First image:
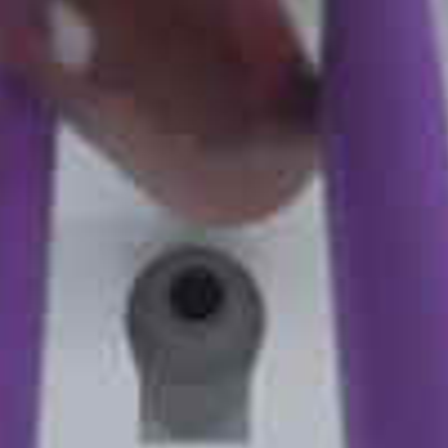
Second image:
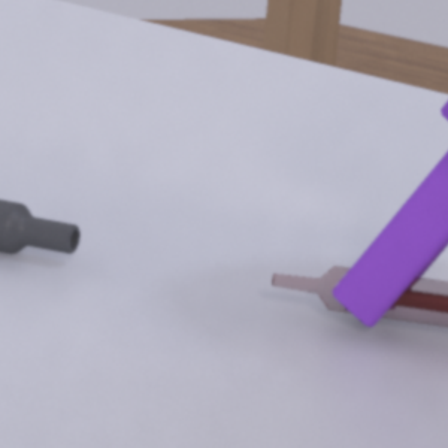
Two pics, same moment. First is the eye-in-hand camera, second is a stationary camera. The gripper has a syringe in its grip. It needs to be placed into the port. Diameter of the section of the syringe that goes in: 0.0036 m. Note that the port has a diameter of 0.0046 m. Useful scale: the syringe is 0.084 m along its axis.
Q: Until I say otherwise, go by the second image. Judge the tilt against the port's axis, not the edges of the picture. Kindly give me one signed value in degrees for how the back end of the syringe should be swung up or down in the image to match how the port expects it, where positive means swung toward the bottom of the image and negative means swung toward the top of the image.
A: +3°

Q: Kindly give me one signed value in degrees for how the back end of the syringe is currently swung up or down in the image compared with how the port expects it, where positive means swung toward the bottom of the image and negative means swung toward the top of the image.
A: -3°

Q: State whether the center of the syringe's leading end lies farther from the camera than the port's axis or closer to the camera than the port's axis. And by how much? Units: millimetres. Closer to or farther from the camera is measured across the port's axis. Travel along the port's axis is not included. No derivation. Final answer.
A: 3.6 mm closer

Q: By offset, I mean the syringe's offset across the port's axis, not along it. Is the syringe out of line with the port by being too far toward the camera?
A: Yes

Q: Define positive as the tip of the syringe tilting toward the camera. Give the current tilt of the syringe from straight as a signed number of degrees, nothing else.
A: 10
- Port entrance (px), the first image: (195, 294)
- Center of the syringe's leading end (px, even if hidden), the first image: (264, 176)
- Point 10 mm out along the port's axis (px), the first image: (195, 276)
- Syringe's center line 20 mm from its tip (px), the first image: (200, 90)
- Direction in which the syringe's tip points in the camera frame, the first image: [0.20, 0.30, 0.93]
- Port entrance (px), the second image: (74, 239)
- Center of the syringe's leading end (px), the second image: (273, 279)
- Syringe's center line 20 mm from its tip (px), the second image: (360, 291)
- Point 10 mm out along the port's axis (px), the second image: (112, 246)
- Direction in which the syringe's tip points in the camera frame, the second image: [-0.98, -0.12, 0.15]
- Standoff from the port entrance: 51.8 mm
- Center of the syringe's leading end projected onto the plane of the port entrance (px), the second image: (67, 240)
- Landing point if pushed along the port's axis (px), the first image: (241, 299)

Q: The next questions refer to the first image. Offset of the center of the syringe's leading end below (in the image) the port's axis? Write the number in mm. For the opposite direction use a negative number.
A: 0.5
